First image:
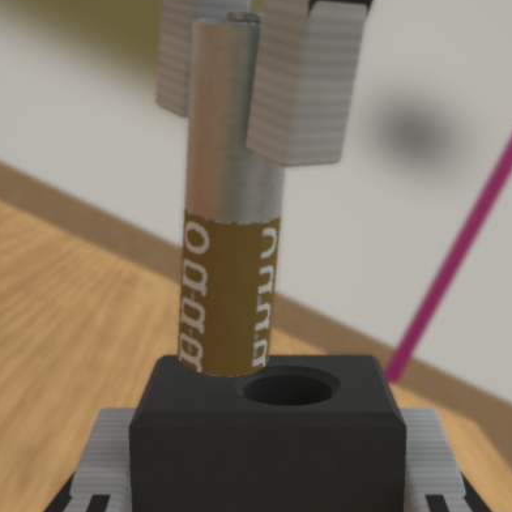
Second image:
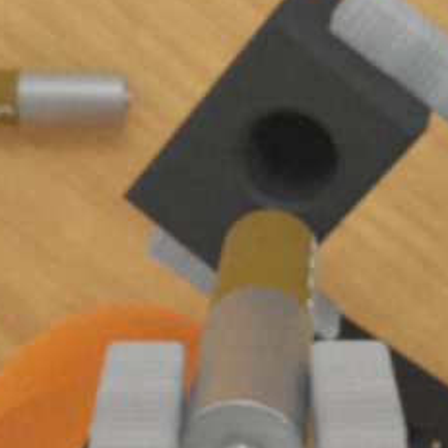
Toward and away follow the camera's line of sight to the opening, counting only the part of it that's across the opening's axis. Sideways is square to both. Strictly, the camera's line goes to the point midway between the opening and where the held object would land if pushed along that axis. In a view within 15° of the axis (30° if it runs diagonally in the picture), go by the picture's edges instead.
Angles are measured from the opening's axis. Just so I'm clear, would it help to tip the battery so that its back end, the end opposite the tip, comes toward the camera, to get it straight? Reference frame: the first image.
No
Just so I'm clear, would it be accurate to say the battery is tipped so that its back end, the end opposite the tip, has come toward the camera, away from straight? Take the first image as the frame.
Yes
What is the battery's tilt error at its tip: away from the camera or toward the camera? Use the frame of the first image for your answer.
The tip is off by 7° away from the camera.
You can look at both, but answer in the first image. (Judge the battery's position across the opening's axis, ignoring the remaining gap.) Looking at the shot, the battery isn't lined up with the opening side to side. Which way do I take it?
Right
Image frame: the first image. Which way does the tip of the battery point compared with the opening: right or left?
Left
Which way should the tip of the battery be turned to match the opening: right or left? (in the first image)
Right
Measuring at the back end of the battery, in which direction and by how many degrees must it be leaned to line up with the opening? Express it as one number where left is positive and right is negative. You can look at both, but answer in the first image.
+4°
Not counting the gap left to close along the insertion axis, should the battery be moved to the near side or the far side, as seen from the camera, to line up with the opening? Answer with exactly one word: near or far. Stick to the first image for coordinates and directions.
far
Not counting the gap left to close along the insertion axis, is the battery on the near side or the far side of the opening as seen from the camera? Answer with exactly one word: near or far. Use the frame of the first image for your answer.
near
